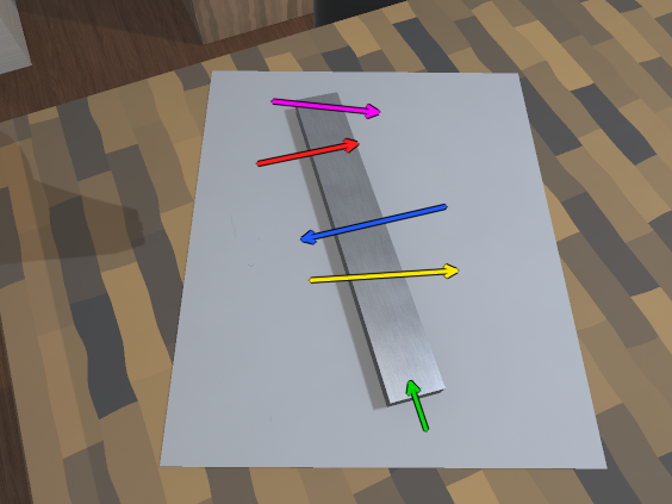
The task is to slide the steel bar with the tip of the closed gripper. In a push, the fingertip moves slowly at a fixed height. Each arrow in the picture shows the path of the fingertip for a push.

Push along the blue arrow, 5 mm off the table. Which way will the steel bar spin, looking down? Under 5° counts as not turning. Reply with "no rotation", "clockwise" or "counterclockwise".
counterclockwise
